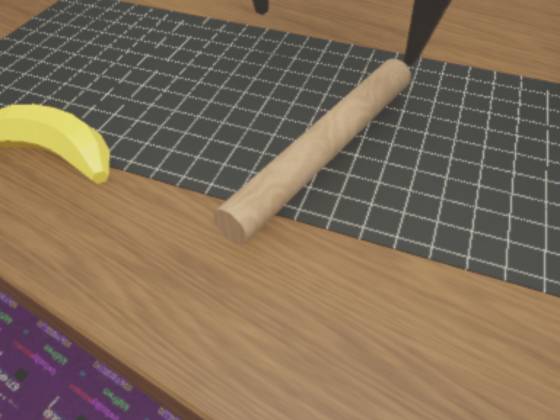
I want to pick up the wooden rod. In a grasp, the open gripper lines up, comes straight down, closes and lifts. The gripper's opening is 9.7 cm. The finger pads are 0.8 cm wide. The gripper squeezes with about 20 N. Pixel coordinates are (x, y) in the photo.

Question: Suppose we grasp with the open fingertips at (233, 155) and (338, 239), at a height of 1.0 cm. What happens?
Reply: It's held firmly, and lifts cleanly.
